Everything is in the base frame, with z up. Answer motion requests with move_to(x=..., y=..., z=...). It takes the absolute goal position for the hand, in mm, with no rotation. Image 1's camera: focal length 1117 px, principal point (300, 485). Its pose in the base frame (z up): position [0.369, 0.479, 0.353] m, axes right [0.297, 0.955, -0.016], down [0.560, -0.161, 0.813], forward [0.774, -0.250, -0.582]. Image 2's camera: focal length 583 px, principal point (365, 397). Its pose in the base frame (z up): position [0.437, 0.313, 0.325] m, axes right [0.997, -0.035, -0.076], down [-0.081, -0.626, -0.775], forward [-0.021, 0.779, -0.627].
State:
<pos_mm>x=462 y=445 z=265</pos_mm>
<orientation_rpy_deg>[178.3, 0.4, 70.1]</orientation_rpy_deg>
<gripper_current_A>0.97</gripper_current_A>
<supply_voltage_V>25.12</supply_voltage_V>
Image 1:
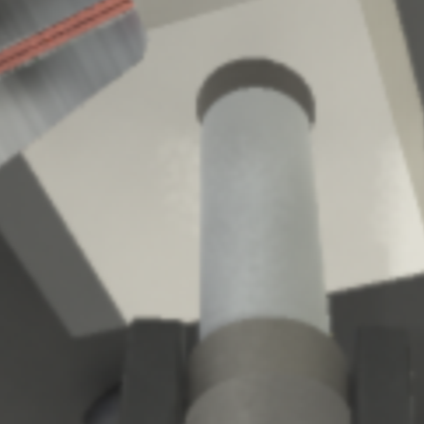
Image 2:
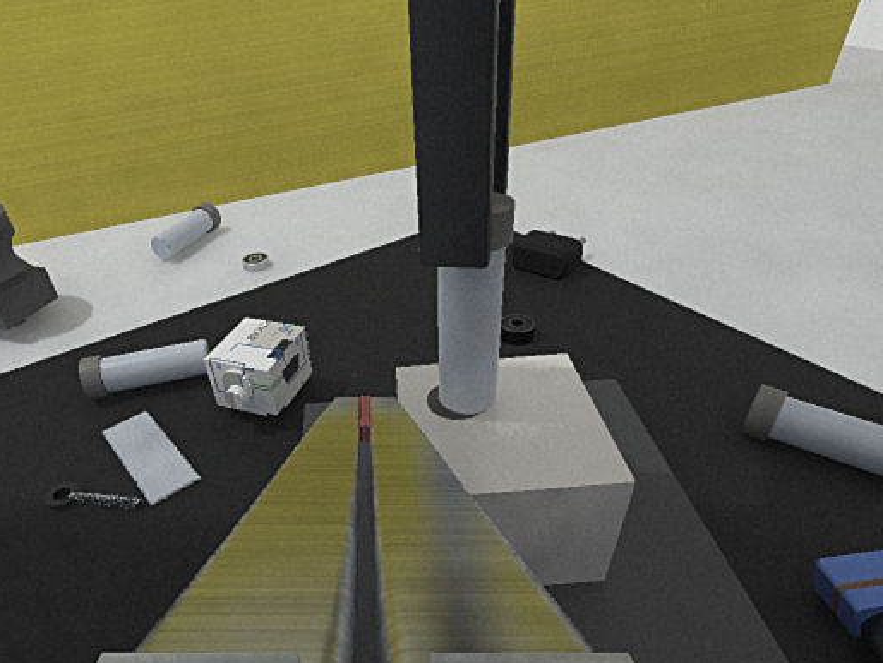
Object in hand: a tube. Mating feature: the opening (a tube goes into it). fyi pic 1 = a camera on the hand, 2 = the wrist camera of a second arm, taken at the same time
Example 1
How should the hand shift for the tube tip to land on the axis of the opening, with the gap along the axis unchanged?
move_to(x=459, y=446, z=265)

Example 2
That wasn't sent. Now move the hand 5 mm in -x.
move_to(x=457, y=445, z=265)
